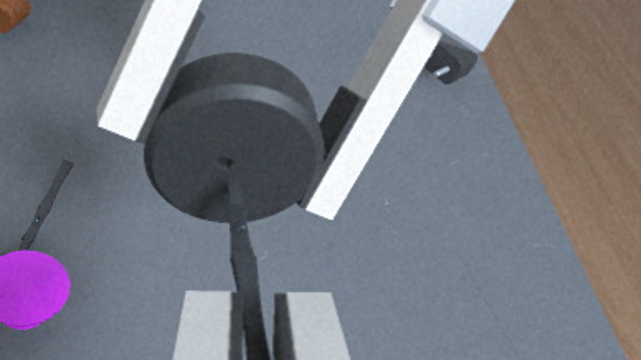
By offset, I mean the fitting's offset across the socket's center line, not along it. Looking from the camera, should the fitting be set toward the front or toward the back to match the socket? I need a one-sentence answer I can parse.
It should be set toward the front.
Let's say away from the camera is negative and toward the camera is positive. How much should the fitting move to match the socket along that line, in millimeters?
+5 mm
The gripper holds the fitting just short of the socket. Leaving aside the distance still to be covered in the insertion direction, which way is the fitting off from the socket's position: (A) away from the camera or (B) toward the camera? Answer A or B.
A
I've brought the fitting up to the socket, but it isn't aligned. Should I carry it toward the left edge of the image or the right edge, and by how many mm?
The left edge, 2 mm
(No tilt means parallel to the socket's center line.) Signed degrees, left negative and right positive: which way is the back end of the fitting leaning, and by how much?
+4°
